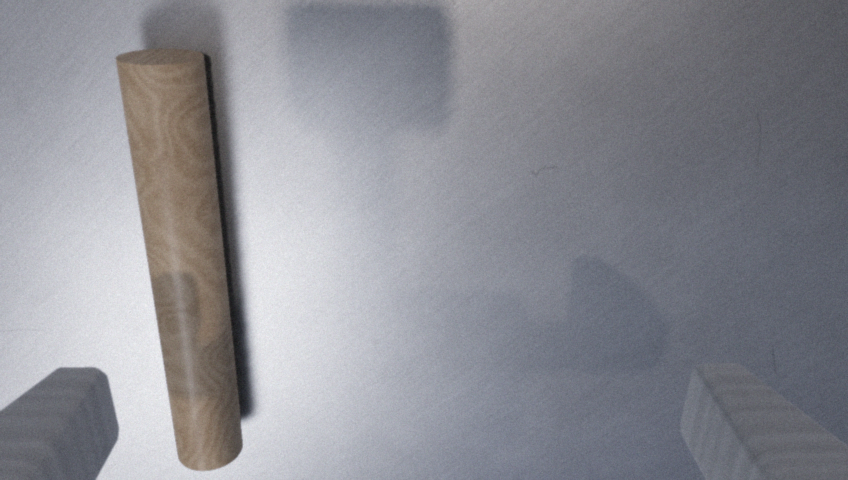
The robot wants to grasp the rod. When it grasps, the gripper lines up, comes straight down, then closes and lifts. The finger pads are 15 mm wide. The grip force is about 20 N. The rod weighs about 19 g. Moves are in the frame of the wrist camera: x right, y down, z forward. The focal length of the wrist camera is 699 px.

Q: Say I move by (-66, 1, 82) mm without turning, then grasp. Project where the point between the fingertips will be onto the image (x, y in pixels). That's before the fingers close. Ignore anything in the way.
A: (176, 336)

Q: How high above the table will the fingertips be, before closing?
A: 6 mm

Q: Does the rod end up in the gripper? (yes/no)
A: yes

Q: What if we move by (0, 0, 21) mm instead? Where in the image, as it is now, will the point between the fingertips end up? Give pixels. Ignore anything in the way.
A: (406, 375)

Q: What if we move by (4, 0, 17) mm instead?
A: (426, 380)

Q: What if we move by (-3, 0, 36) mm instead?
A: (394, 361)

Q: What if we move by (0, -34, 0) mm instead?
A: (403, 191)
